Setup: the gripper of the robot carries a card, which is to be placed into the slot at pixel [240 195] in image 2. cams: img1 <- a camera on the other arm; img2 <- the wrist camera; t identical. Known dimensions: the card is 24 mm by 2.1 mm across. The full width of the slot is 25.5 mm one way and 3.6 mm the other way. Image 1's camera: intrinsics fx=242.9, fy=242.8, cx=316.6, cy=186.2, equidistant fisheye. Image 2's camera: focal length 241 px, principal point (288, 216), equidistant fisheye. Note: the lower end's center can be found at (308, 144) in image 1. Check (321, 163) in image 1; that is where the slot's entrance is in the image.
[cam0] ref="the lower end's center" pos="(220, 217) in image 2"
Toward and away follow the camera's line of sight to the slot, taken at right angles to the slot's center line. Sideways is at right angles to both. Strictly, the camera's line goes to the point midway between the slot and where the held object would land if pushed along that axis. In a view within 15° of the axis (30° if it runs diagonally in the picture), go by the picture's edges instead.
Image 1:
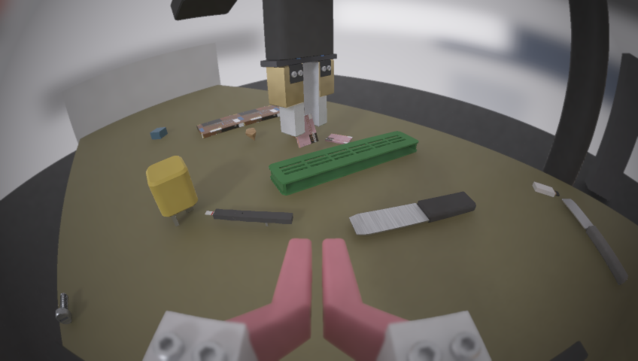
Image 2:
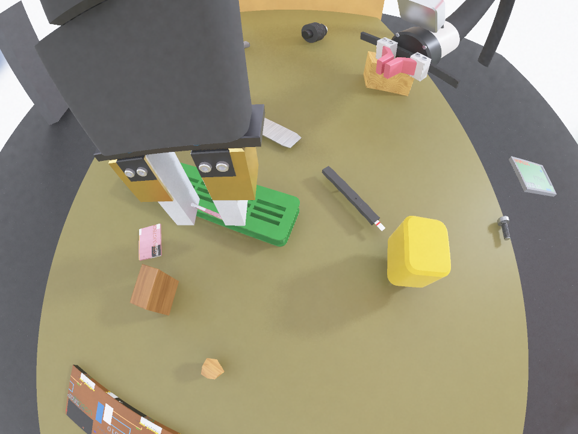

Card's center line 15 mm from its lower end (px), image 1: (305, 131)
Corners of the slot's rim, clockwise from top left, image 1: (309, 165), (331, 159), (332, 160), (311, 167)
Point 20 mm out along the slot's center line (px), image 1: (321, 145)
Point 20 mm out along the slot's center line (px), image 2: (235, 181)
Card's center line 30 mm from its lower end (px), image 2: (207, 210)
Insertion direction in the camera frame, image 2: [0.01, 0.47, 0.88]
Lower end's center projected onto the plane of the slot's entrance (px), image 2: (223, 223)
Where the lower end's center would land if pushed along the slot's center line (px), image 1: (309, 152)
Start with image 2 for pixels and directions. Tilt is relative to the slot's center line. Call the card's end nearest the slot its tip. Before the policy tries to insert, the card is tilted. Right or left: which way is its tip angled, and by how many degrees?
Right, 10 degrees
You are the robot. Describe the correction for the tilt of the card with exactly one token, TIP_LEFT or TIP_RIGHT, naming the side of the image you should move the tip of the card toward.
TIP_LEFT
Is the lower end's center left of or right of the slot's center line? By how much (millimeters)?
Left, 22 mm
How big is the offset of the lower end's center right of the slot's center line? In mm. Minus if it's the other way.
-22
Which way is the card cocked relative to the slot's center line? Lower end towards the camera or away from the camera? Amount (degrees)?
Away, 17°
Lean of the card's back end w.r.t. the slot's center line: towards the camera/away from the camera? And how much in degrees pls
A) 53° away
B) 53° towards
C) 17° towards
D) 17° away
C
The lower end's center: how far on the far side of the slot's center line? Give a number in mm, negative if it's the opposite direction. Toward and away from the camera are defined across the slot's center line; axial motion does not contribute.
-19
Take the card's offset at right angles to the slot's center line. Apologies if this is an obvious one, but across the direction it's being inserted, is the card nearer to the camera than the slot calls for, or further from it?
nearer
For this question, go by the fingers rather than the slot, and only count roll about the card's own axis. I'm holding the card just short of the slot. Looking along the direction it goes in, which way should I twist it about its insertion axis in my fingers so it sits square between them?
Counterclockwise
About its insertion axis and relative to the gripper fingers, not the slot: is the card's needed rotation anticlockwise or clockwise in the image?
anticlockwise
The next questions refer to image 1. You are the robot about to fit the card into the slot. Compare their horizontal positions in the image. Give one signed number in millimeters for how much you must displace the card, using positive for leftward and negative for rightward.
-13 mm
